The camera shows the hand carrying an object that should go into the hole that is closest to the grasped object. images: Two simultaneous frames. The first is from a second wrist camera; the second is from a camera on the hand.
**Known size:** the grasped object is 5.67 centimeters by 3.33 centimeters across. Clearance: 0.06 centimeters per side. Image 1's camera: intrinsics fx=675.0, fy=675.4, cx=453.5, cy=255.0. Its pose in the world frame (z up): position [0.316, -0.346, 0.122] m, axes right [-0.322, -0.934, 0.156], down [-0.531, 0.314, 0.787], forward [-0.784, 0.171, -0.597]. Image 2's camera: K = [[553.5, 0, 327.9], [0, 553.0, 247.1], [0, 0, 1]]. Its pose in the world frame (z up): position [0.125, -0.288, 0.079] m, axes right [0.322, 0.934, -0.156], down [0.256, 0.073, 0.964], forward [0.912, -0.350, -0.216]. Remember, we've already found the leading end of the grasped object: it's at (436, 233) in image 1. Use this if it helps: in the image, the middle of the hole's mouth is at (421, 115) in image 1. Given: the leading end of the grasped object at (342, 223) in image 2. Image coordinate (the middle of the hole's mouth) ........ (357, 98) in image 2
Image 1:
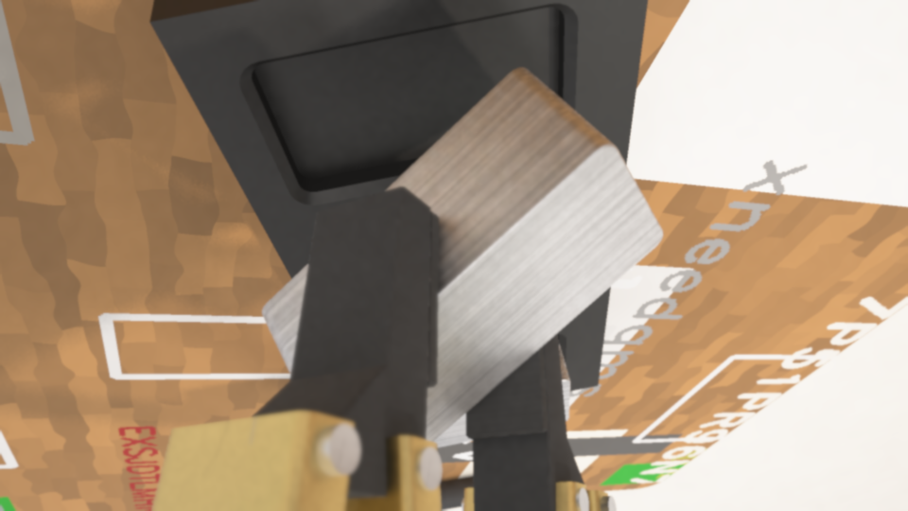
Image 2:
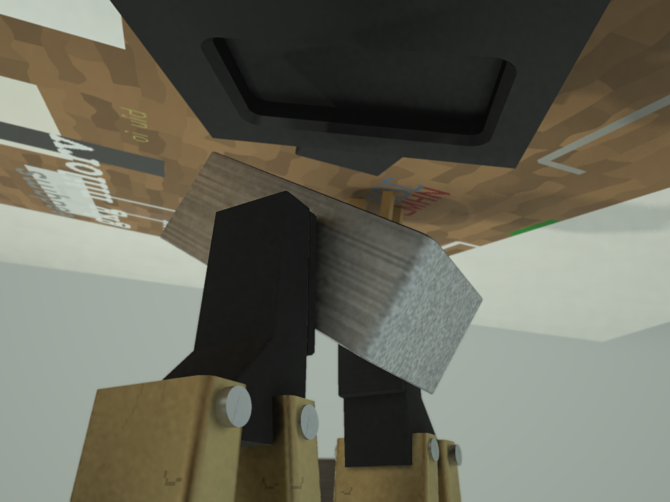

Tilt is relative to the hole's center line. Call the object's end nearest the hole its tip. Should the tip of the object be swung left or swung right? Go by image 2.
It should be swung left.
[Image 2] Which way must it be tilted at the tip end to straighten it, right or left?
left
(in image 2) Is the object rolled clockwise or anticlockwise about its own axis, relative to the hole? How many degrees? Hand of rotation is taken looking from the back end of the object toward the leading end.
anticlockwise, 24°
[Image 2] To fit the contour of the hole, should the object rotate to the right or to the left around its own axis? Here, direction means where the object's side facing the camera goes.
right
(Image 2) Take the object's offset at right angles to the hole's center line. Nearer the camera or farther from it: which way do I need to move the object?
Farther from it.
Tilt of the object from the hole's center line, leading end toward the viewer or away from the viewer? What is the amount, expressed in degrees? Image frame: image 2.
toward, 5°
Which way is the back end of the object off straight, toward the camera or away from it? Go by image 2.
Away from the camera, by 5°.
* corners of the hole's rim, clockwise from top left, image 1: (245, 74), (567, 10), (564, 149), (303, 201)
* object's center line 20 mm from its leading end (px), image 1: (498, 314)
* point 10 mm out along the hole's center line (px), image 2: (350, 140)
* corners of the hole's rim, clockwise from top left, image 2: (206, 42), (508, 64), (480, 143), (250, 121)
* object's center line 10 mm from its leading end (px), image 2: (318, 265)
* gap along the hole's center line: 29 mm
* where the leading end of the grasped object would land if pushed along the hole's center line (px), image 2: (362, 96)
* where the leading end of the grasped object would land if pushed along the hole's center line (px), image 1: (416, 121)
